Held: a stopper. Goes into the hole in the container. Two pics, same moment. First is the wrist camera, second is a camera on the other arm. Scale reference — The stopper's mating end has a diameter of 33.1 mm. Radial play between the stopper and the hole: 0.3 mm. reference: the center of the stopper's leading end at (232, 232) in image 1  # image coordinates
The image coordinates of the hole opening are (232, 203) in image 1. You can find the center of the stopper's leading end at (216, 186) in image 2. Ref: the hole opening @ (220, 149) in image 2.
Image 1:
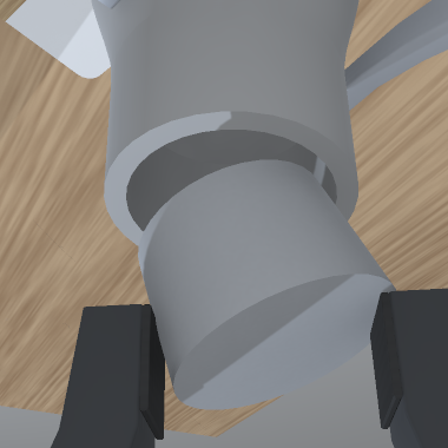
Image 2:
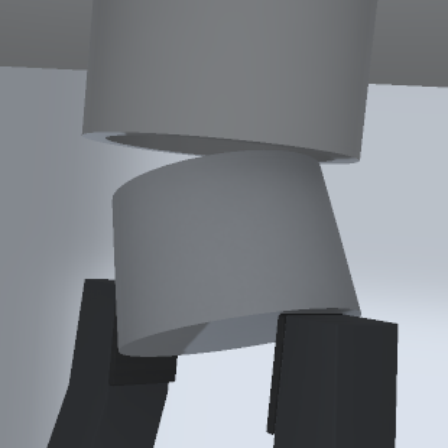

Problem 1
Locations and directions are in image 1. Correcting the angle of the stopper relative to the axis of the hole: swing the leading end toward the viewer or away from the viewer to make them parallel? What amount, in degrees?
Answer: toward, 1°
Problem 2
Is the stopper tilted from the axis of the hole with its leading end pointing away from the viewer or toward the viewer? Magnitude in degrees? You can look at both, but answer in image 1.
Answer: away, 1°
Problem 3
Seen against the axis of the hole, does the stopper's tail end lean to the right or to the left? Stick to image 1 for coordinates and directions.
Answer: right
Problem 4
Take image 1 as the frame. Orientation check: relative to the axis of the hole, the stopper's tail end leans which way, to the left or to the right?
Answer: right
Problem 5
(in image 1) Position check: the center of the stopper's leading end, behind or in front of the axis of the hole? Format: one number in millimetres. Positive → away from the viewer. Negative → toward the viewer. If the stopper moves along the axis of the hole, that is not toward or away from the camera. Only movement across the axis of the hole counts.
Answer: 0.1
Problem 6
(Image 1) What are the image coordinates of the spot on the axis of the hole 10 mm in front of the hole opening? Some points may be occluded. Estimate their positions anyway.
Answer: (233, 256)
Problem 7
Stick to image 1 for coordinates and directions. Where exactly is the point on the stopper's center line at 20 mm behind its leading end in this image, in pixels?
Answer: (282, 336)
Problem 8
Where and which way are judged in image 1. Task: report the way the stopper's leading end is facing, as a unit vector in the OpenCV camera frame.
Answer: [-0.38, -0.84, 0.40]
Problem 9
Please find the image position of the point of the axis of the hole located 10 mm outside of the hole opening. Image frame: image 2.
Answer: (213, 217)
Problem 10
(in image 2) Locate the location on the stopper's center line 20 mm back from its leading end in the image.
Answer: (237, 319)
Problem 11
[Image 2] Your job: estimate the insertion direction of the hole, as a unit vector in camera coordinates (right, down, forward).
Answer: [0.09, -0.99, -0.10]
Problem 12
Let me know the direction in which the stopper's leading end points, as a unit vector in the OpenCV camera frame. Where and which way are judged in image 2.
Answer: [-0.14, -0.98, 0.15]
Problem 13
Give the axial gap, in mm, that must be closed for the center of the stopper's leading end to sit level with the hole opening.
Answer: 5.5 mm
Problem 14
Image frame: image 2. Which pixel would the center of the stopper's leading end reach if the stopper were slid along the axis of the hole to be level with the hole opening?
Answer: (219, 149)
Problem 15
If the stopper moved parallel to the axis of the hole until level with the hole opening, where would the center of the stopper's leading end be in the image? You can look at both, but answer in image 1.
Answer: (231, 204)
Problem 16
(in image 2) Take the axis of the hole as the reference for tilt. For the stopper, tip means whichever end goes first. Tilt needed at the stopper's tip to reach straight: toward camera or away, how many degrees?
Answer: Toward, 15°
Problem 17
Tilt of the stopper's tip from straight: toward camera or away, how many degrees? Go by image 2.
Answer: Away, 15°
